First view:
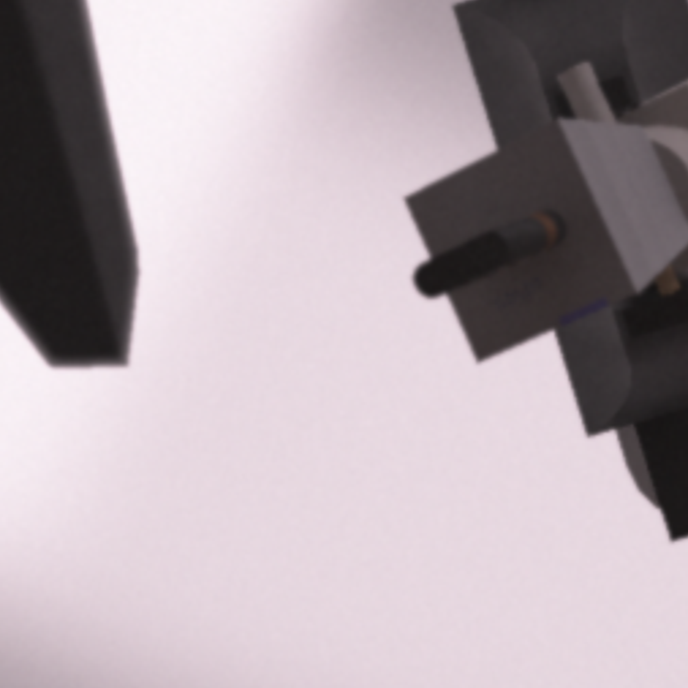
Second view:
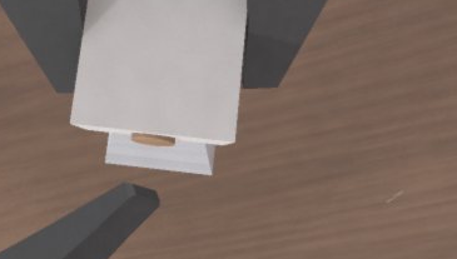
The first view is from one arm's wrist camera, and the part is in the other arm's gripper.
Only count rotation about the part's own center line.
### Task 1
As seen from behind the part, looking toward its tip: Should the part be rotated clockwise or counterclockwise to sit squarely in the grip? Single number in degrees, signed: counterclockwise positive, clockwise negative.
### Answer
8
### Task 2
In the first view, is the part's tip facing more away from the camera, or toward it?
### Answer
Toward
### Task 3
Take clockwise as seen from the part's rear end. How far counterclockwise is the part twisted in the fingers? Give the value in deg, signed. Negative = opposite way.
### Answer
-8
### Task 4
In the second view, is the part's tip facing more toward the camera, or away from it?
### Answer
Away
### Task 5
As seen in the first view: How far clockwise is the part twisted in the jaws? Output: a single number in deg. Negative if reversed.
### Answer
-8
